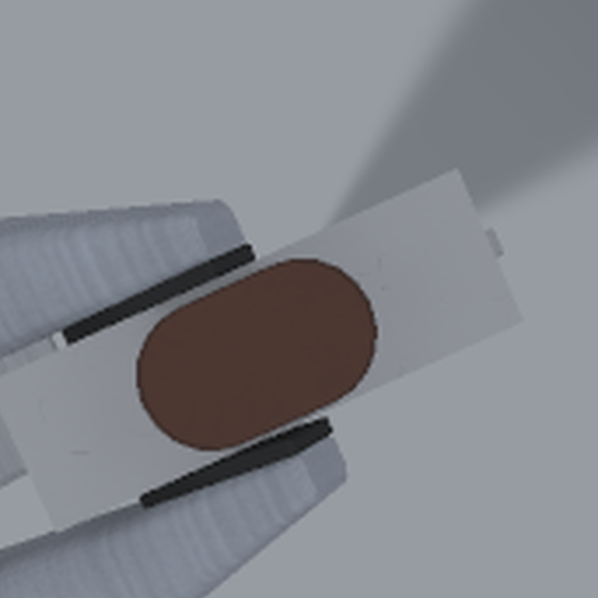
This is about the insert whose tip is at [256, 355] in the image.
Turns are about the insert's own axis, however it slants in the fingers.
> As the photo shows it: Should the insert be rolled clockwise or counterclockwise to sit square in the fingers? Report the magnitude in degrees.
0°
